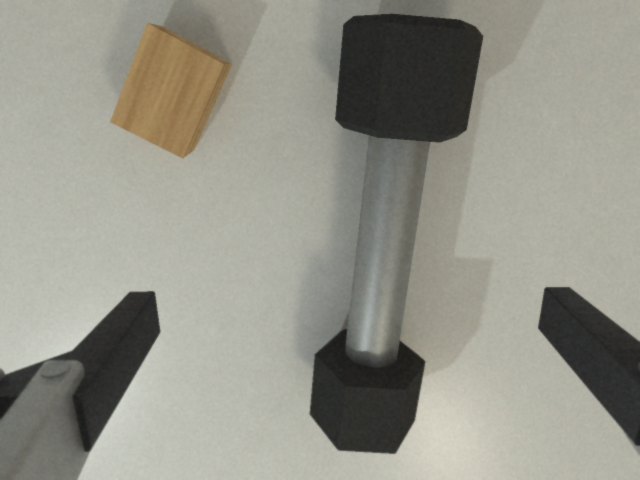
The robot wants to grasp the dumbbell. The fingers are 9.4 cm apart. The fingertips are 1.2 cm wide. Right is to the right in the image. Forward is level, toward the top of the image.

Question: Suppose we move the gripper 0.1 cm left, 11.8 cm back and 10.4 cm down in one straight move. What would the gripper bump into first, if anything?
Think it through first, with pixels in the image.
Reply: Path of the gripper's tip: [349, 310] to [331, 414]
Height above the table: 11.0 cm to 0.5 cm
Nothing is in the way.
Answer: Nothing

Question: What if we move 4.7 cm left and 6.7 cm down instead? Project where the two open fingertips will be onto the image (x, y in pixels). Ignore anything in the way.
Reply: [86, 226] and [338, 223]

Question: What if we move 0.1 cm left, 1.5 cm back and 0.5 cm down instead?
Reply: [166, 354] and [520, 350]

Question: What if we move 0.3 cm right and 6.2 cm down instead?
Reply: [218, 230] and [476, 227]

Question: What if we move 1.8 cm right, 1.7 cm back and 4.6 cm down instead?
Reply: [257, 290] and [529, 287]
